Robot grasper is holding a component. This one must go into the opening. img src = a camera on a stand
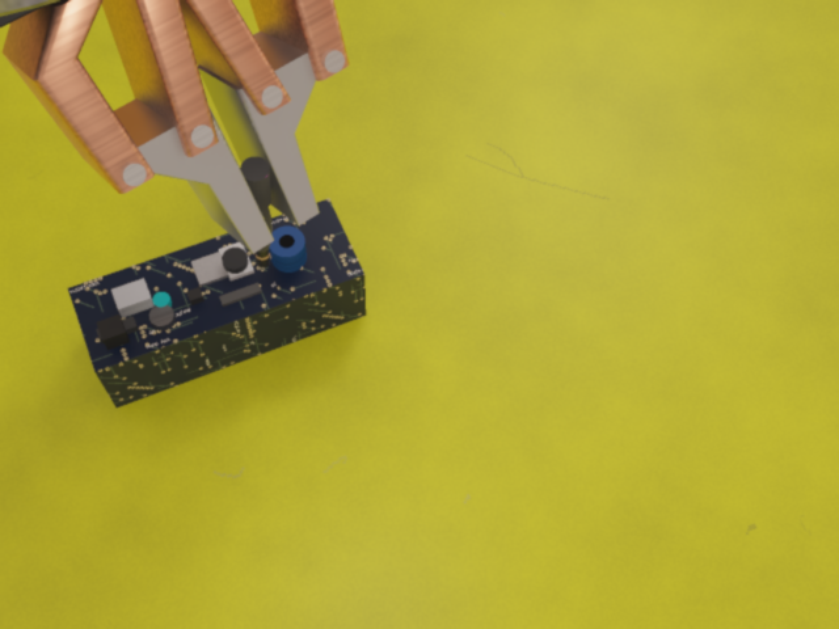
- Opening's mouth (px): (286, 241)
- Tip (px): (263, 261)
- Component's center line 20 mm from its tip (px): (259, 221)
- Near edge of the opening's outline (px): (287, 248)
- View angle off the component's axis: 27 deg
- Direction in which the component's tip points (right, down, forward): [-0.09, 0.41, 0.91]
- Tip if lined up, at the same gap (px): (284, 229)
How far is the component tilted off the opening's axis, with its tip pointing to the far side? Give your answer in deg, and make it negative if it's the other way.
3
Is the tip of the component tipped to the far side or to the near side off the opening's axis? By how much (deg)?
Far side, 3 deg
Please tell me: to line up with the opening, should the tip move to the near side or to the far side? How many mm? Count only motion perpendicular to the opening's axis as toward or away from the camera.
Far side, 8.1 mm
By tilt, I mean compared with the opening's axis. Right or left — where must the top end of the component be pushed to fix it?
It must be pushed to the left.
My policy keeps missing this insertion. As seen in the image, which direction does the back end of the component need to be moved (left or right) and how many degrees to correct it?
Left, 3 degrees
